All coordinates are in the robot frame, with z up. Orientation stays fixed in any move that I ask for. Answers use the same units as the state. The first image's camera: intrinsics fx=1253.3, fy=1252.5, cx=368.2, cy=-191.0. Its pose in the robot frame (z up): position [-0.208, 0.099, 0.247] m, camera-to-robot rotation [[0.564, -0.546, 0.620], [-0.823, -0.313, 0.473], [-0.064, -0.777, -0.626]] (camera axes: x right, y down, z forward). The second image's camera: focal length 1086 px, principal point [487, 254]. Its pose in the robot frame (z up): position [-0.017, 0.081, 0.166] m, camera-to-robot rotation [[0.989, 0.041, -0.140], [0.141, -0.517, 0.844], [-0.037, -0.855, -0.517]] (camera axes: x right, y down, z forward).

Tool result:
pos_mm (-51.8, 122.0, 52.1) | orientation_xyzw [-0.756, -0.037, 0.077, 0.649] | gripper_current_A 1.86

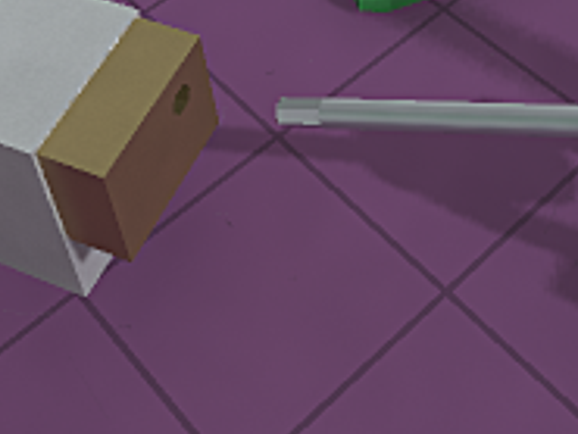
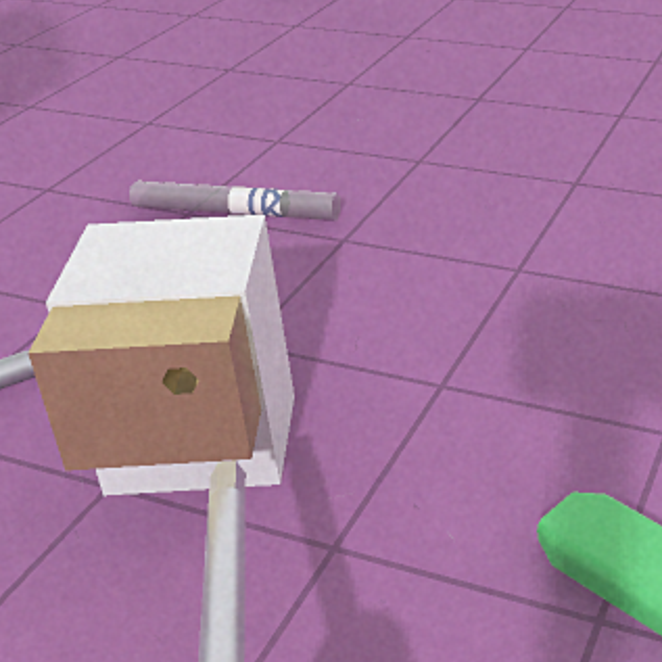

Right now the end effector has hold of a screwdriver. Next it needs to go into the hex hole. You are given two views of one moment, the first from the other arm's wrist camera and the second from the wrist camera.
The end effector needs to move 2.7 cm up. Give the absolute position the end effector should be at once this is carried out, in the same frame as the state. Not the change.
(-51.8, 122.0, 79.1)
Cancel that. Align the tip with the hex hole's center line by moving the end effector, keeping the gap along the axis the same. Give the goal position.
(-61.8, 120.1, 60.9)
